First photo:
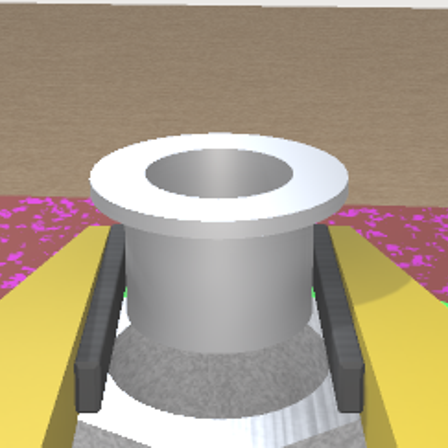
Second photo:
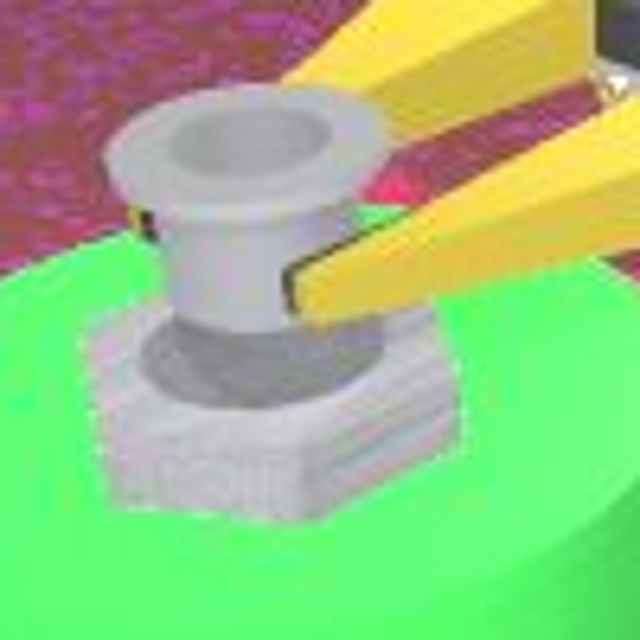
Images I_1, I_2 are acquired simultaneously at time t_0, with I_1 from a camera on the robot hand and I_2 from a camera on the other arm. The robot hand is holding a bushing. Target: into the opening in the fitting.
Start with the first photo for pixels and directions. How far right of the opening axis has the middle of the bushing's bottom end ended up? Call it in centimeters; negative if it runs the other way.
+0.01
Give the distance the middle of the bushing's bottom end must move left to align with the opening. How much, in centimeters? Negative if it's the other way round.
+0.01
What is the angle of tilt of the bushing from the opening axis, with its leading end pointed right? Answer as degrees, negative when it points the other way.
0
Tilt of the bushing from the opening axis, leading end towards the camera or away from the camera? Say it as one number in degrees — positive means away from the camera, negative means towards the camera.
0
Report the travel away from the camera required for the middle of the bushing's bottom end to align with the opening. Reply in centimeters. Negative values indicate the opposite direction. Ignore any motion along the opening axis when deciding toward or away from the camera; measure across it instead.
+0.18
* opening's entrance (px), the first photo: (218, 354)
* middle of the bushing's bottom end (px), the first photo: (219, 305)
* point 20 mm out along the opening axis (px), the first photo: (218, 204)
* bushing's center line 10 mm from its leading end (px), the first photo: (219, 229)
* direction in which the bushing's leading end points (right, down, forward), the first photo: [0.00, 0.98, 0.18]
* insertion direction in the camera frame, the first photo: [0.00, 0.98, 0.18]
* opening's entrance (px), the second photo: (264, 346)
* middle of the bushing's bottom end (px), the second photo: (268, 281)
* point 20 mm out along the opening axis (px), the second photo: (242, 186)
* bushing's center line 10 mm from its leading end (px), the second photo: (257, 201)
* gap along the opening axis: 0.75 cm
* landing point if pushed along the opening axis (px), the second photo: (275, 340)
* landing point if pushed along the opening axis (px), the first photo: (219, 361)
